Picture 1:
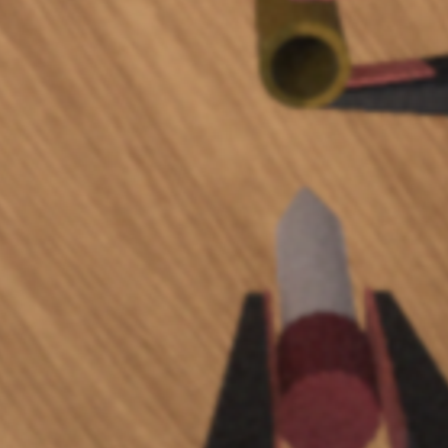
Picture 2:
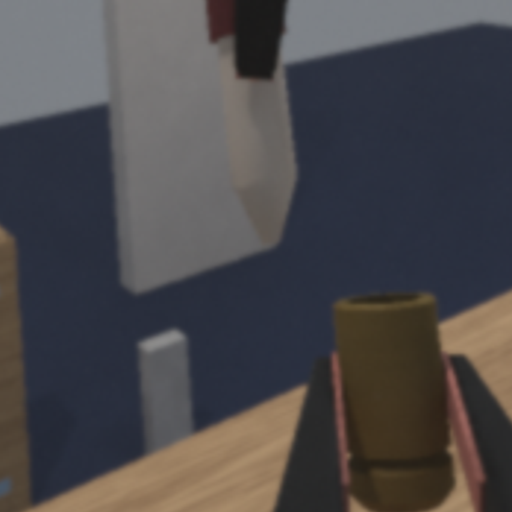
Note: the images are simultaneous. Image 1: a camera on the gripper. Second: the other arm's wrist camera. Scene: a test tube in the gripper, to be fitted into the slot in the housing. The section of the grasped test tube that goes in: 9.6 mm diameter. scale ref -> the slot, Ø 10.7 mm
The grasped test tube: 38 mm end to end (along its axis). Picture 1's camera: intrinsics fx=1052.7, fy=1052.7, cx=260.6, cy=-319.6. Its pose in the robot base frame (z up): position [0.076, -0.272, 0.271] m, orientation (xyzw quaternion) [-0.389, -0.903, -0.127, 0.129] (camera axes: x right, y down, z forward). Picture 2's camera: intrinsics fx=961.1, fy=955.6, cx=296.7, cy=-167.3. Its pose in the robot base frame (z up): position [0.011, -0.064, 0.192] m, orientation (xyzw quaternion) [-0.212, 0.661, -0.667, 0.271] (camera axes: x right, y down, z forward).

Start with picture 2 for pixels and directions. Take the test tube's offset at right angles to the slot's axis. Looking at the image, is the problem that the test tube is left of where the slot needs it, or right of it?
It's left of it.
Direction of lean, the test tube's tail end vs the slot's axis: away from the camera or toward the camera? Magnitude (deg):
0 deg
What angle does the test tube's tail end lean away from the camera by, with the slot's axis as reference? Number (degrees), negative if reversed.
0
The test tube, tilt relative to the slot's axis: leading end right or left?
right
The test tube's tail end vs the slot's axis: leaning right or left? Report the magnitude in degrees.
3 deg left
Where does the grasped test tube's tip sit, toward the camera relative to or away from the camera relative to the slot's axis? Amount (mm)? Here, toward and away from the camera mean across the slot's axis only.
0.7 mm toward
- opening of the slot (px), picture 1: (304, 67)
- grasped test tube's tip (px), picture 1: (304, 194)
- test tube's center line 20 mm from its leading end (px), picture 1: (316, 294)
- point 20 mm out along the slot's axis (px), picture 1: (315, 138)
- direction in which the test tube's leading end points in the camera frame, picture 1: [-0.03, -0.17, 0.99]
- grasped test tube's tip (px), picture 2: (270, 243)
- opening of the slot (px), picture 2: (384, 299)
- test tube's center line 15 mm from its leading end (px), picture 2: (258, 135)
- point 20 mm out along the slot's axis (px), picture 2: (370, 150)
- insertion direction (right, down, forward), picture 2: [0.07, 0.94, -0.34]
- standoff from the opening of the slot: 8.4 mm
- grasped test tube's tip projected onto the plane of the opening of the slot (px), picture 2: (274, 308)
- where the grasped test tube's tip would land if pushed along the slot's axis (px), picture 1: (300, 161)
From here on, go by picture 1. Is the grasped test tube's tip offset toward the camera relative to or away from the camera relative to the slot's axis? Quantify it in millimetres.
15.2 mm away
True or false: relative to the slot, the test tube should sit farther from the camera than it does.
False
